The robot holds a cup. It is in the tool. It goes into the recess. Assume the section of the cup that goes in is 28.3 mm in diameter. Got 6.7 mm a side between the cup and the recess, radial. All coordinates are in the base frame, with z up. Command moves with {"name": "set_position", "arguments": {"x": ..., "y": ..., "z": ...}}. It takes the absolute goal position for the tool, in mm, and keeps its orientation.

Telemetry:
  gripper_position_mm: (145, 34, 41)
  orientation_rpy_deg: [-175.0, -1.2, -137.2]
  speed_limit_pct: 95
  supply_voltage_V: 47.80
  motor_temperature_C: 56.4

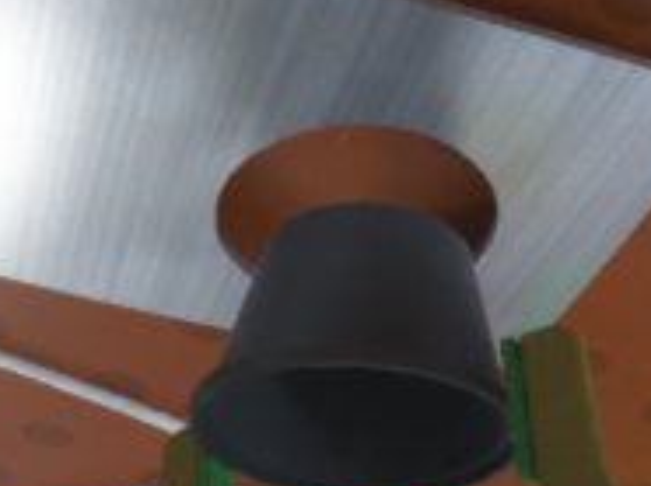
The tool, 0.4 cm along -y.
{"name": "set_position", "arguments": {"x": 145, "y": 30, "z": 41}}
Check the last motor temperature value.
56.4 C
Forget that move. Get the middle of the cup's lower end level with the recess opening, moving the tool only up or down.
{"name": "set_position", "arguments": {"x": 145, "y": 34, "z": 30}}
